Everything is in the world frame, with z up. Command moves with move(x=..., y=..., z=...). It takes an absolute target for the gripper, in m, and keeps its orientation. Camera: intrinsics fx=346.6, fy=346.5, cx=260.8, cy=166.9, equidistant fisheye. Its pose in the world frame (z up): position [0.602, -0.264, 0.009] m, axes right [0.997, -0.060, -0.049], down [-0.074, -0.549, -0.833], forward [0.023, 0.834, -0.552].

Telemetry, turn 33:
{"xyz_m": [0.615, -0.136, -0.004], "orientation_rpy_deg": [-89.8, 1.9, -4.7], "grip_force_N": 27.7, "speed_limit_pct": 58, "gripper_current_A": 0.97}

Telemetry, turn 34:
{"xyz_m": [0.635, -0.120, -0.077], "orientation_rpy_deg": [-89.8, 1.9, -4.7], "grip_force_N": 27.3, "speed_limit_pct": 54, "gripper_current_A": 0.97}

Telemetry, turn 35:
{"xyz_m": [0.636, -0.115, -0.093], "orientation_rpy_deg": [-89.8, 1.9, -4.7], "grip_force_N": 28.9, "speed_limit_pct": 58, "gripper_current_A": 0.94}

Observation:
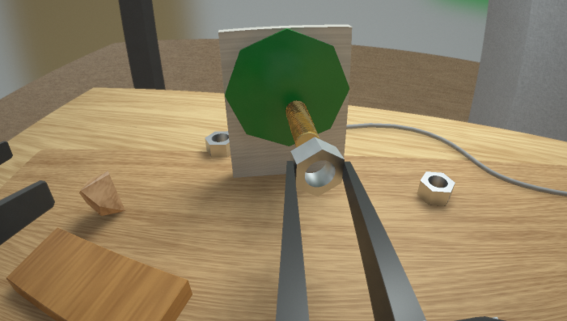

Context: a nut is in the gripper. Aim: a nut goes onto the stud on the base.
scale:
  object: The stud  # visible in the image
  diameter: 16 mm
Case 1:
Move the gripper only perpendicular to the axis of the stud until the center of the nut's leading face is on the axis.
move(x=0.638, y=-0.115, z=-0.096)
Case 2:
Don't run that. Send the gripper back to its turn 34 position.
move(x=0.635, y=-0.120, z=-0.077)
